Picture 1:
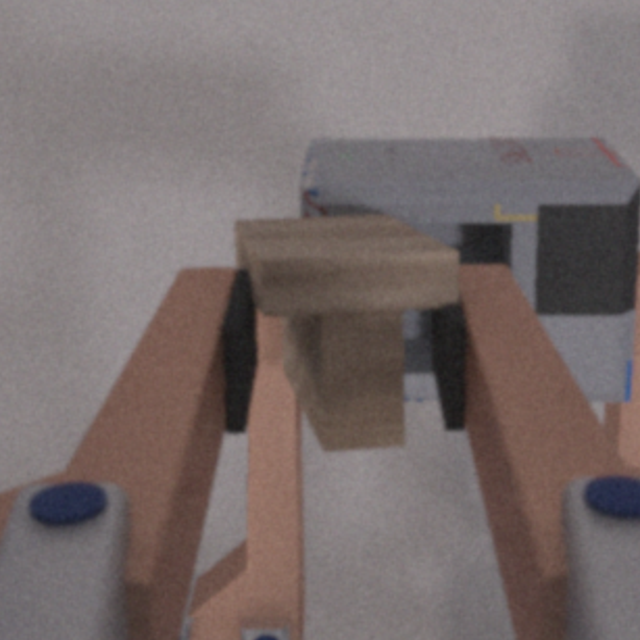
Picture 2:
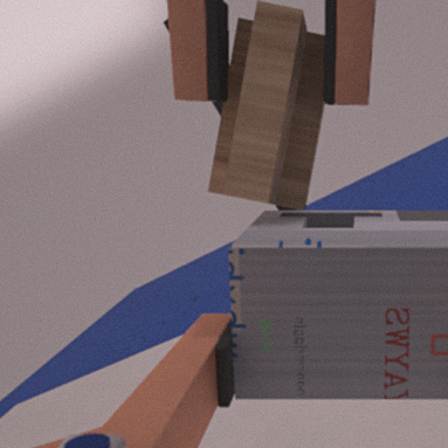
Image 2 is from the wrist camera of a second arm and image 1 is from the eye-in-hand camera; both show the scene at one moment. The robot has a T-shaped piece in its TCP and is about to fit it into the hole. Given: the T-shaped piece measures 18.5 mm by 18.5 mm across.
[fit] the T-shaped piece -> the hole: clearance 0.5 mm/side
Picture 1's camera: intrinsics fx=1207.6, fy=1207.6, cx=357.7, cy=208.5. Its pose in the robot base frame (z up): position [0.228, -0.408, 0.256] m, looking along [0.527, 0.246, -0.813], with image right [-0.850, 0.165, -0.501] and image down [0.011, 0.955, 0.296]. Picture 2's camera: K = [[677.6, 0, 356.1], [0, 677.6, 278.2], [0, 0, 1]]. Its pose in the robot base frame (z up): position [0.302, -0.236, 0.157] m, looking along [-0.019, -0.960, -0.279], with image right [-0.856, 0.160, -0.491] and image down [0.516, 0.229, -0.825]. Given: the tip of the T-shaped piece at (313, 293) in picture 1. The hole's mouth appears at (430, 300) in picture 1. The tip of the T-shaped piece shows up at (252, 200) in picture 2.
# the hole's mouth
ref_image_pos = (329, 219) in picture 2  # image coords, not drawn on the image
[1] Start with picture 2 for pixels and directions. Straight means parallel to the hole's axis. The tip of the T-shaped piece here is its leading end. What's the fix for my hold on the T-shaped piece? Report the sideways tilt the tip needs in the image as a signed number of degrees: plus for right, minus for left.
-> 12°
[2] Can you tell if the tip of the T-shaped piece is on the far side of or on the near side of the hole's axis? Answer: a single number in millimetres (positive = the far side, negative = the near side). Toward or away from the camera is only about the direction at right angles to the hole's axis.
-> +3.3
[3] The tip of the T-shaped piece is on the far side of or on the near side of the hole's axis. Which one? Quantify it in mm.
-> 3.3 mm to the far side
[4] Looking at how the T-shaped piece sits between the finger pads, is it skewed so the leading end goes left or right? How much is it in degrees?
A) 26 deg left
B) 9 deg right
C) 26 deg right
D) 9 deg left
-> D
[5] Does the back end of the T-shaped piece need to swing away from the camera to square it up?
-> No
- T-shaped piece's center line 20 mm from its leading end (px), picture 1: (340, 326)
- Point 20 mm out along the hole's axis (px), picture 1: (439, 360)
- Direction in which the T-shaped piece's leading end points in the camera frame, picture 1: [-0.18, -0.10, 0.98]
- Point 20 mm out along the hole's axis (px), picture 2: (328, 107)
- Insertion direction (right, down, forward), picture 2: [0.00, 0.97, 0.23]
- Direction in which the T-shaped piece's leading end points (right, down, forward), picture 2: [-0.19, 0.98, 0.08]
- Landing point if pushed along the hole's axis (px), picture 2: (253, 218)
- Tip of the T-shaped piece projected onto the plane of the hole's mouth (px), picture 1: (314, 285)
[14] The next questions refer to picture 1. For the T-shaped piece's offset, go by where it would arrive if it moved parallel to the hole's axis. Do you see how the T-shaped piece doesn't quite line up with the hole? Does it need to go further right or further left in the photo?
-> It needs to go further right.
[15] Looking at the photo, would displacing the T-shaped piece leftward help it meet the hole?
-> No
